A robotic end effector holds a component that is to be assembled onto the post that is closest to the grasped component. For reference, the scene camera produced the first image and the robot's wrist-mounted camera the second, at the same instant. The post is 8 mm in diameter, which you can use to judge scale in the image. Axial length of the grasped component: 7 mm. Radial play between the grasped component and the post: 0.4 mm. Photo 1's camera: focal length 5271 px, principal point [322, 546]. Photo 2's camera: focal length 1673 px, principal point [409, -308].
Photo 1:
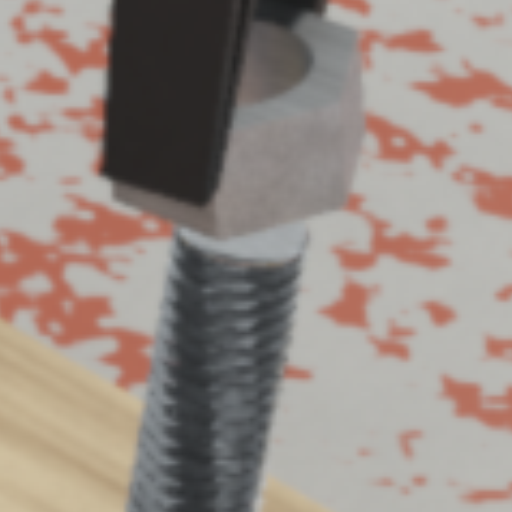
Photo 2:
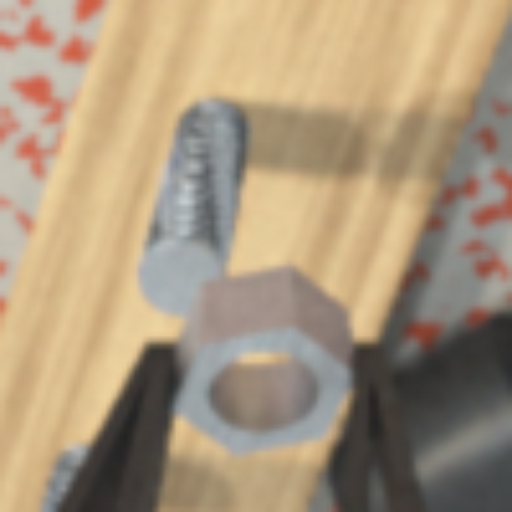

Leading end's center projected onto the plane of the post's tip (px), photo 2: [270, 267]
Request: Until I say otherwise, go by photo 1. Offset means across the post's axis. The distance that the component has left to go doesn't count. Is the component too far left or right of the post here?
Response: left
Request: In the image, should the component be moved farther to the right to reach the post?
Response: Yes
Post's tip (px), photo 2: [180, 280]
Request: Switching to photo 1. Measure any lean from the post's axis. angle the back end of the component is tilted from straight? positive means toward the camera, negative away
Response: +2.5°
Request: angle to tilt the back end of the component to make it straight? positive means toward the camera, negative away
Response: -2.5°
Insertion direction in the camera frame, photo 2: [0.00, -0.25, 0.97]
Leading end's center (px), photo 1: [240, 170]
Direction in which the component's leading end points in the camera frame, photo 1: [0.06, 0.80, 0.60]
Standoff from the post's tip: 8.2 mm
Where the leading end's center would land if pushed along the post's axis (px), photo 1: [218, 295]
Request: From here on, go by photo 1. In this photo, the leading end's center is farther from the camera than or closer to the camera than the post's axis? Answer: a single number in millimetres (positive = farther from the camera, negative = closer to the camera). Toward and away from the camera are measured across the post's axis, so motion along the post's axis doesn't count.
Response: -8.0
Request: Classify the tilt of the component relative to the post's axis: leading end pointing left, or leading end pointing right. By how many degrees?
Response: 12.5° right
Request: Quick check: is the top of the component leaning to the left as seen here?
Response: Yes.
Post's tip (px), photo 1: [243, 223]
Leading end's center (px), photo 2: [262, 325]
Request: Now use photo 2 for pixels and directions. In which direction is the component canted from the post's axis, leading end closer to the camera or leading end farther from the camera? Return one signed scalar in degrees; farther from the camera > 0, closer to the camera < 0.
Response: -10.5
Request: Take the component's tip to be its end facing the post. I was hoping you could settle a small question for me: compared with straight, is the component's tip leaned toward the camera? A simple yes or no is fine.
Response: Yes
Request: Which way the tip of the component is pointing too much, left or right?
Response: It points too much to the left.
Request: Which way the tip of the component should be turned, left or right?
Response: It should be turned to the right.
